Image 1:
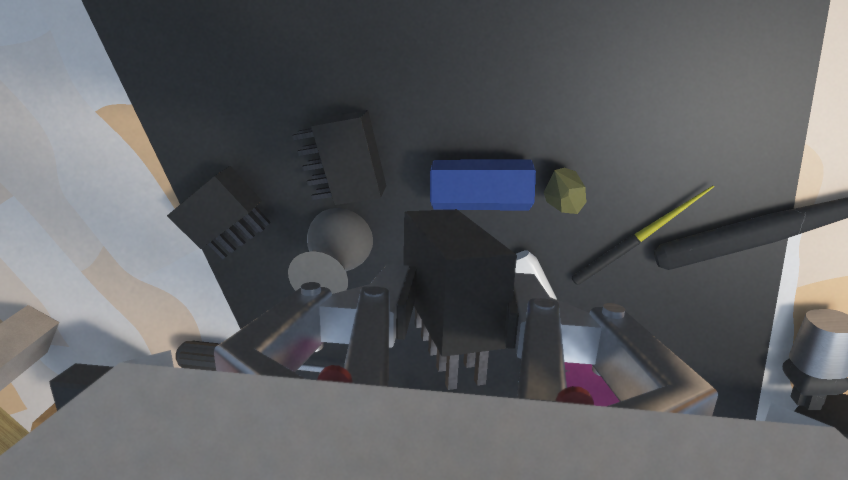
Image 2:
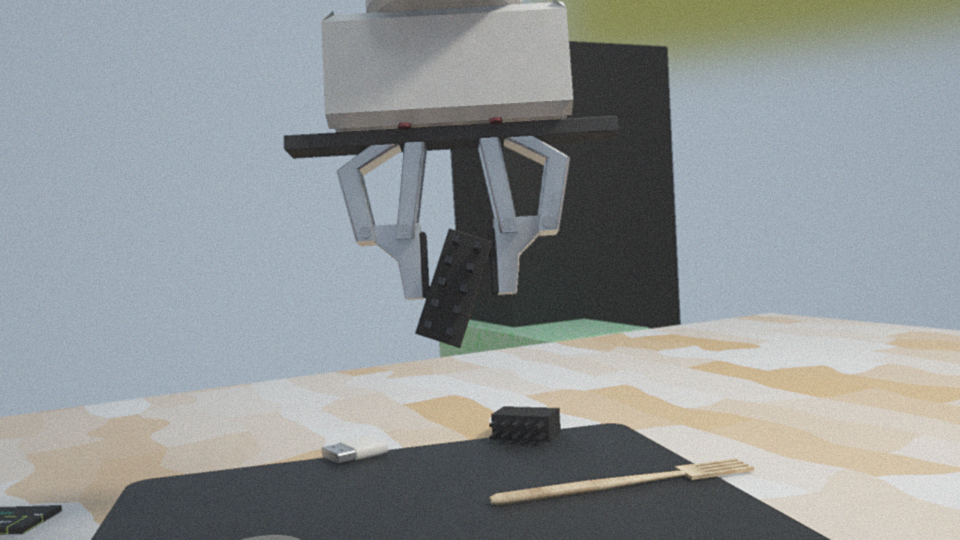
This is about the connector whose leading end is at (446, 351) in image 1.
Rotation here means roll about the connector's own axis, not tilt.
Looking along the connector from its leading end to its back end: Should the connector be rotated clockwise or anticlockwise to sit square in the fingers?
anticlockwise
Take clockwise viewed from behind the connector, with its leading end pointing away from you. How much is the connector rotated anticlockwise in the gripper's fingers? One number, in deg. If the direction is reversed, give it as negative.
21
